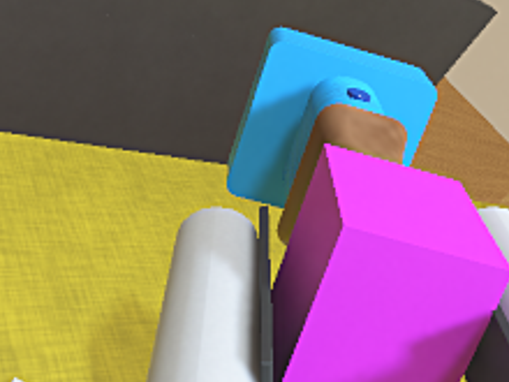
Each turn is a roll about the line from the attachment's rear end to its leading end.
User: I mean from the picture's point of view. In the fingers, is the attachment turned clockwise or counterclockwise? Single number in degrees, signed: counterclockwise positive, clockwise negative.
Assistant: -17
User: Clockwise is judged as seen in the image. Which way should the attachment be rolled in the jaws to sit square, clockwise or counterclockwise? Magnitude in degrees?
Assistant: 17° counterclockwise
